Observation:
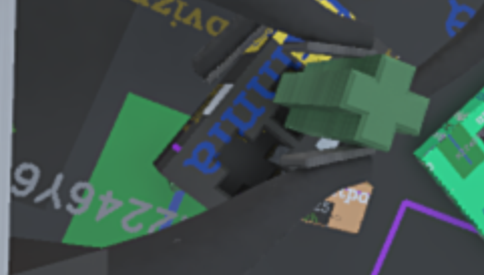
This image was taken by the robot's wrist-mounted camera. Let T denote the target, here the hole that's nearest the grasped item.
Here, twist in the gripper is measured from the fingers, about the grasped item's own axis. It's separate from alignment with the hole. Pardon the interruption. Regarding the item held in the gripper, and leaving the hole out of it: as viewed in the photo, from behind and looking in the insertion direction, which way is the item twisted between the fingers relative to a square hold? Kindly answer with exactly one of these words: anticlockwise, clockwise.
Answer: clockwise
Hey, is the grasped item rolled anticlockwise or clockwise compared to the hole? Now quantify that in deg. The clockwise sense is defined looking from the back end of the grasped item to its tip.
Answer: 19° anticlockwise
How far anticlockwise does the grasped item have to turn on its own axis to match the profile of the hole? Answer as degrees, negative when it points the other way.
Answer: -19
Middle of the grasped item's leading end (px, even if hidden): (307, 98)
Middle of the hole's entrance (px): (308, 99)
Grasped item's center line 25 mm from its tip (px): (334, 100)
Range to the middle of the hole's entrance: 21.8 cm
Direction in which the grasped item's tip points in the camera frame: [-0.38, 0.03, 0.92]
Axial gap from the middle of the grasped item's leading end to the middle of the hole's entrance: 0 mm
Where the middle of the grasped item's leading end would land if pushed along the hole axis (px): (307, 98)
